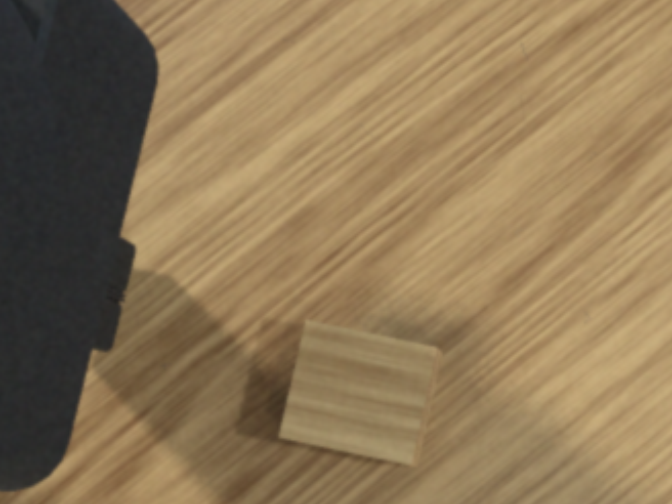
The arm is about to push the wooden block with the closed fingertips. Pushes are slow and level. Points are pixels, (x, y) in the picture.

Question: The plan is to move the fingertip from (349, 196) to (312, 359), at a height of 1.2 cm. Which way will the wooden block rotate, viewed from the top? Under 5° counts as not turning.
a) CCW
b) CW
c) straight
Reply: a
